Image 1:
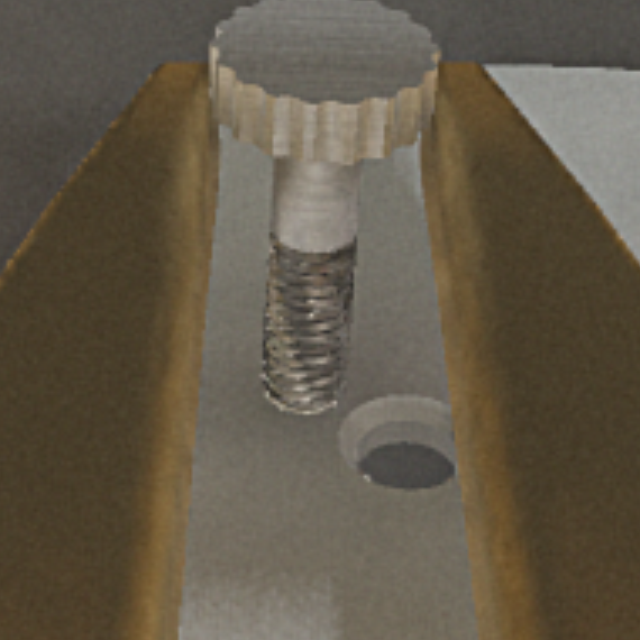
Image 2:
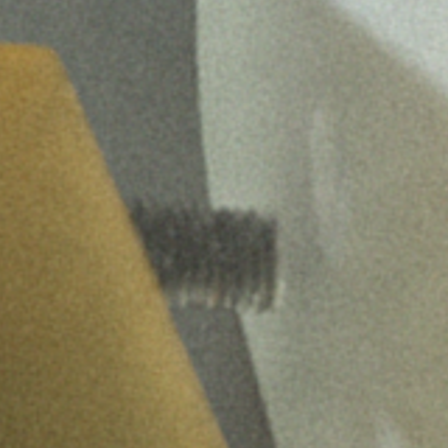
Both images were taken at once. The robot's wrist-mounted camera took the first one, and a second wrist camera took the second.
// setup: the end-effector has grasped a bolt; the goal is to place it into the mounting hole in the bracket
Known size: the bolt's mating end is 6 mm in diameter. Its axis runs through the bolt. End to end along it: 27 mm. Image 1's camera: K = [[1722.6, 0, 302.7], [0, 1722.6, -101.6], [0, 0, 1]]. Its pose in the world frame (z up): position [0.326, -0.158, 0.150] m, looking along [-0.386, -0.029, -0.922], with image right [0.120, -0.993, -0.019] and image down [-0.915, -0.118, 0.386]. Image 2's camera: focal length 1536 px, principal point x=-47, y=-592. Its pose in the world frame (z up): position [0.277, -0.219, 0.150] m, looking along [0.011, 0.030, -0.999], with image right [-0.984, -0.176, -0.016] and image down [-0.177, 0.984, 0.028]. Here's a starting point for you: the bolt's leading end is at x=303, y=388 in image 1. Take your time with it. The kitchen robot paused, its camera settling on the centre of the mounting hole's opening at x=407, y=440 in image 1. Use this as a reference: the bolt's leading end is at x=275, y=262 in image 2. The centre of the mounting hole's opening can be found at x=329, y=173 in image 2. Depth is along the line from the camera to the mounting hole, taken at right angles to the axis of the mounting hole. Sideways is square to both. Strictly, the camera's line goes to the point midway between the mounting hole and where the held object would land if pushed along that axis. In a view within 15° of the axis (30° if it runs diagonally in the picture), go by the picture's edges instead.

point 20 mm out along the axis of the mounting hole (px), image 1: x=414, y=191
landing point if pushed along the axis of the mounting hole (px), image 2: x=314, y=265
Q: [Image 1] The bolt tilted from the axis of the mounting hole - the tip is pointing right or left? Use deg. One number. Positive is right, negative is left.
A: -3.0
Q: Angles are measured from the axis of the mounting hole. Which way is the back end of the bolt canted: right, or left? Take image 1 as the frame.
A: It's canted right.
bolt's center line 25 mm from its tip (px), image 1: x=323, y=76
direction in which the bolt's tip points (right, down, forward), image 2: [0.99, 0.11, 0.02]
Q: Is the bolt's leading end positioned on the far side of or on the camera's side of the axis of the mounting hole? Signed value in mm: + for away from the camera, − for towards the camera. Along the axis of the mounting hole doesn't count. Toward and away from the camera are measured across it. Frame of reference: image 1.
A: +2.2
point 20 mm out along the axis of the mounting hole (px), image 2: x=9, y=152
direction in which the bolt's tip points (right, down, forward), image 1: [-0.05, 0.91, 0.41]
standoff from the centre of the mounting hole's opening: 2.5 mm
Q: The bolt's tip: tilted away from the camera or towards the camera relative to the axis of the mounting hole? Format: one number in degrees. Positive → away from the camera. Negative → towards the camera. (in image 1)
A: +1.6
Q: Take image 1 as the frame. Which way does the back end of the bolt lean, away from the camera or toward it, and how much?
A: Toward the camera, 1.6 degrees.
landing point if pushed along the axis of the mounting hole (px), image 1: x=303, y=417
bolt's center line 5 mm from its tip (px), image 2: x=197, y=254
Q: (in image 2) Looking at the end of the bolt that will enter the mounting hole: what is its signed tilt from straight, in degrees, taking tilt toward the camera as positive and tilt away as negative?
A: -2.9°
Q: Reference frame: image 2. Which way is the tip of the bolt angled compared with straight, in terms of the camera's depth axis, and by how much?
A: Away from the camera, 2.9°
